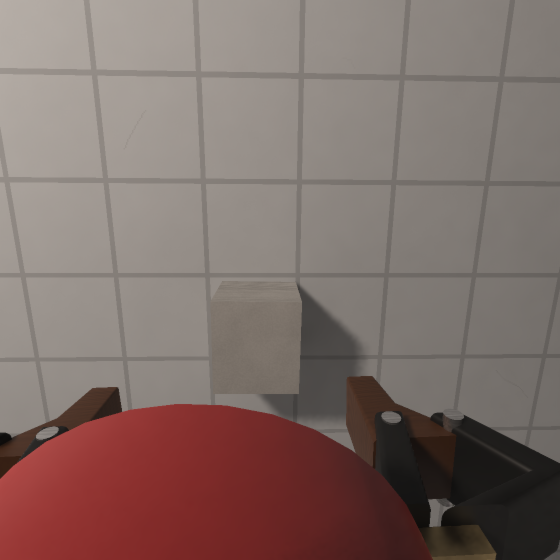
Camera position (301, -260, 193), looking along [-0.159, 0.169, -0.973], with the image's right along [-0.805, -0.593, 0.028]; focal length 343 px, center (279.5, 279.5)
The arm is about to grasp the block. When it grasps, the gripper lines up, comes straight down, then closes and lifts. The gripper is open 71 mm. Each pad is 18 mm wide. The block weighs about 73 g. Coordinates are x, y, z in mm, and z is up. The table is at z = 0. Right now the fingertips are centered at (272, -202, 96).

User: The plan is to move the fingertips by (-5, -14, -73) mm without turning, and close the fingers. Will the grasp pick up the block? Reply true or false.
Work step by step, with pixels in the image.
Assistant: Open fingertips: (204, 311) and (340, 306)
Their height above the table: 22 mm
Way in: clear.
The fingers overlap it by 18 mm from their tips.
Width at the pads: 43 mm
Once gripped, the pads press on it head-on.
Weight: about 73 g
Center of mass: (257, 333), 15 mm horizontally from the middle of where it's gripped
The pads can hold that.
Answer: true
